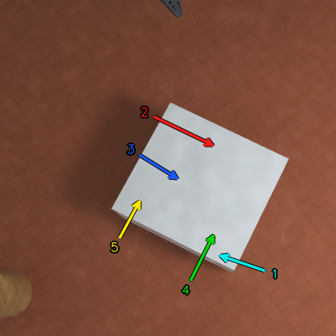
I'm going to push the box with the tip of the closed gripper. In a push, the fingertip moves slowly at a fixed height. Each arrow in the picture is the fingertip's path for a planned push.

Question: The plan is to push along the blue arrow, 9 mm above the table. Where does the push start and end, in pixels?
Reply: From (140, 155) to (176, 178)

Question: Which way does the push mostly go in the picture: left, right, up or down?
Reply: right

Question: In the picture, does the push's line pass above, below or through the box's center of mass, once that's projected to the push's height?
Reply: Through it

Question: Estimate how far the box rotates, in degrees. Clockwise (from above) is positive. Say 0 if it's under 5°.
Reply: 0
